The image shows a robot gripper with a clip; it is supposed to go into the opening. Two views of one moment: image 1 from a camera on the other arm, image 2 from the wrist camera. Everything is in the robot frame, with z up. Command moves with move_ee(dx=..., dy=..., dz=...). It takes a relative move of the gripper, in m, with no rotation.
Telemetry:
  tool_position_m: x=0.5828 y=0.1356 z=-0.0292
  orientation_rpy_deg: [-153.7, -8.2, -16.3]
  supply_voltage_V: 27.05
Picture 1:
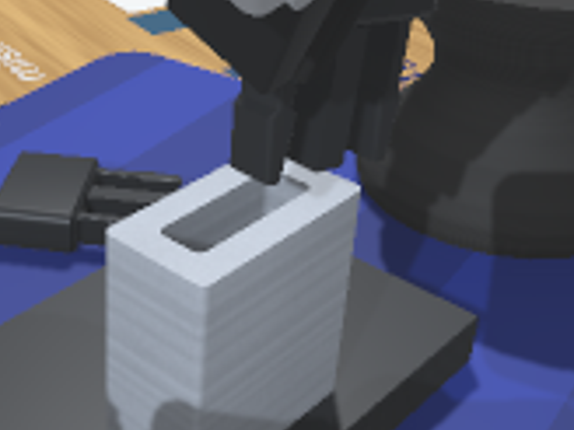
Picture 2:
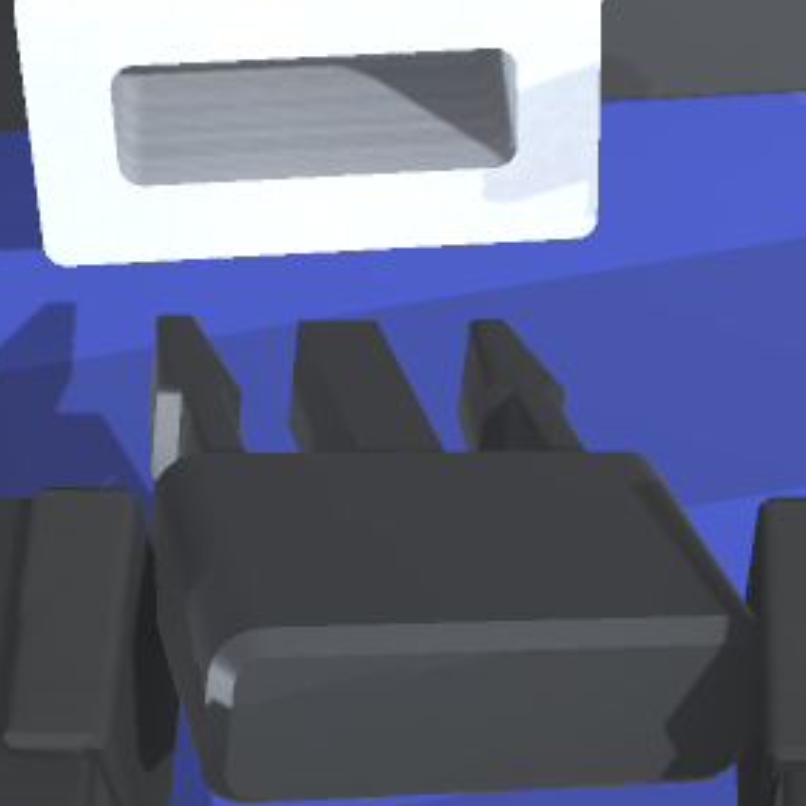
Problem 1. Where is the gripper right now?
x=0.5828 y=0.1356 z=-0.0292
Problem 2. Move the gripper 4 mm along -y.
move_ee(dx=0.0000, dy=-0.0040, dz=0.0000)
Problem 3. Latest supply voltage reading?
27.05 V
